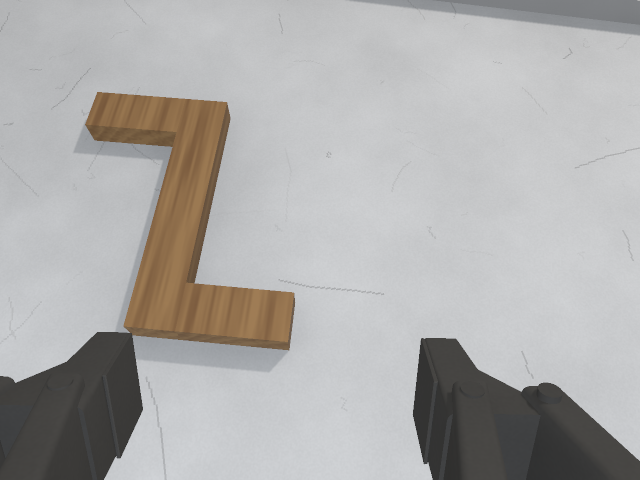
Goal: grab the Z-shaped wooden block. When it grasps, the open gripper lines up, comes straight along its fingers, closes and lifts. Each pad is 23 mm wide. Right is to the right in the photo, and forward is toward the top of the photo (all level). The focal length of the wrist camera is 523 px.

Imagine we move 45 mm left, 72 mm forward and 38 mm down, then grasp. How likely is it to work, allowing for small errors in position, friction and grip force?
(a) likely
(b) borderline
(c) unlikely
a

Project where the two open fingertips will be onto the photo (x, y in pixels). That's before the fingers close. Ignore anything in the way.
(78, 199) and (260, 202)

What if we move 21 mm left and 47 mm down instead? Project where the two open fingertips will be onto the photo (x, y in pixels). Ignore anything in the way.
(117, 405) and (327, 409)
